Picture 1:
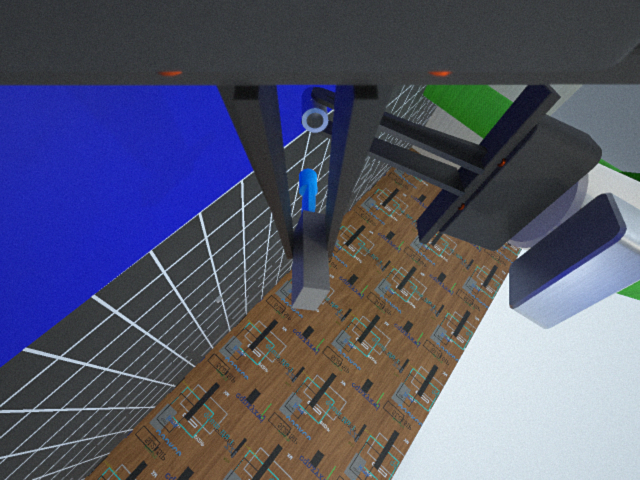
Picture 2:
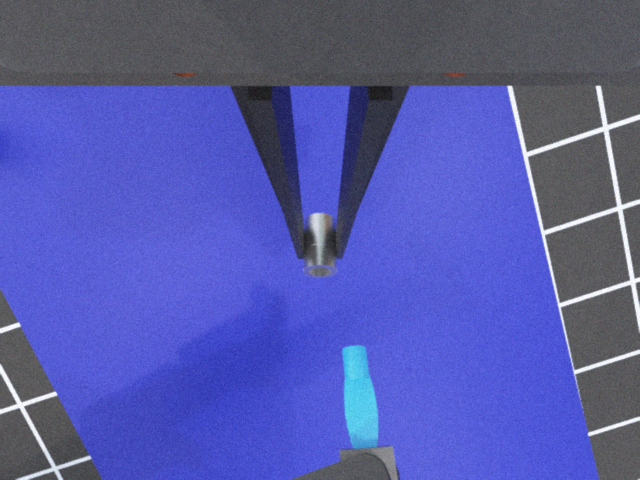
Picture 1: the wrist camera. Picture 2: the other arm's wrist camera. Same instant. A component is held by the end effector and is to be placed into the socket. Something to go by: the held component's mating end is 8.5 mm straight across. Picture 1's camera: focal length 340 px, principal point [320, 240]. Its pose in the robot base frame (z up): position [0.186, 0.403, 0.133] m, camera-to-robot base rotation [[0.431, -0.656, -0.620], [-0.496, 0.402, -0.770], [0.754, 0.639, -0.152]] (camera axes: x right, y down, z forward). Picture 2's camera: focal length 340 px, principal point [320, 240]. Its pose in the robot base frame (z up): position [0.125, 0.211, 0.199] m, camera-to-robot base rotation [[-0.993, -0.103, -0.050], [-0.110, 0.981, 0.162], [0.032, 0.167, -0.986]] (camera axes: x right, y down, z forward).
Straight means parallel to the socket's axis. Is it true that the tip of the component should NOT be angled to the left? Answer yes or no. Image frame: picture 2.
yes
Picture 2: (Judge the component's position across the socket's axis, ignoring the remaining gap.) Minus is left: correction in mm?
-12.2 mm
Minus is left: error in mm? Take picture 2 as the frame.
12.2 mm
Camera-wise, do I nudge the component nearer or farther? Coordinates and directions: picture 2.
nearer
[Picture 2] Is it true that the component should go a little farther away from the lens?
No
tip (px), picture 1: [307, 175]
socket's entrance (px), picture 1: [315, 120]
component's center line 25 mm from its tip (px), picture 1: [308, 214]
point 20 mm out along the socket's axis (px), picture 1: [316, 142]
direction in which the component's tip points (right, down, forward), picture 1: [-0.03, -0.80, 0.60]
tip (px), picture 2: [353, 348]
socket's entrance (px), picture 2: [320, 271]
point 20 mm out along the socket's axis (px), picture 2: [320, 321]
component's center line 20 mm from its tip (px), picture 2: [360, 409]
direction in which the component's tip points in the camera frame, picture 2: [-0.07, -0.87, 0.49]
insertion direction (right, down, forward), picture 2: [0.00, -0.88, 0.48]
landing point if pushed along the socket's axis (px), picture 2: [350, 272]
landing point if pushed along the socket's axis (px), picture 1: [306, 140]
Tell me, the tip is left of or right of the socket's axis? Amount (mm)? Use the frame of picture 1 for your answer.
4.9 mm left
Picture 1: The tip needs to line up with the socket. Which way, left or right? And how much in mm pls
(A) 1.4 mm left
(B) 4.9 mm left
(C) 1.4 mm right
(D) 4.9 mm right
D
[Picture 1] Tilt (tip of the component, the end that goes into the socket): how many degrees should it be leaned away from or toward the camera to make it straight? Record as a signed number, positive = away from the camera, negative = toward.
4°
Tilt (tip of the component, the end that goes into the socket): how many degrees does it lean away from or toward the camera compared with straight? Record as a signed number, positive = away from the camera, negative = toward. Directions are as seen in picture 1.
-4°
